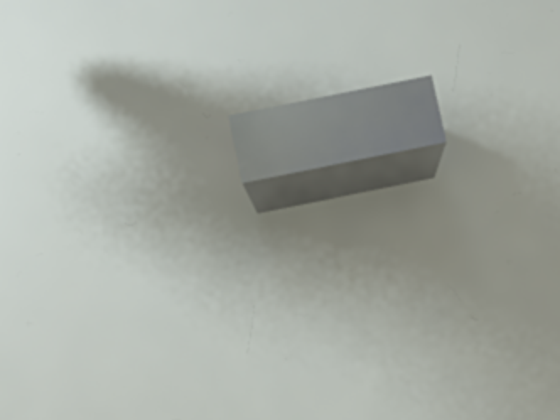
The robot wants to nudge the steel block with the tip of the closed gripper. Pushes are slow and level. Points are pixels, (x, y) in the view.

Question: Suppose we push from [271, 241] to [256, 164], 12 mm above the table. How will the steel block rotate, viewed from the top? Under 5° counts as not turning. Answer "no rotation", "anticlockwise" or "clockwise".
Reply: clockwise
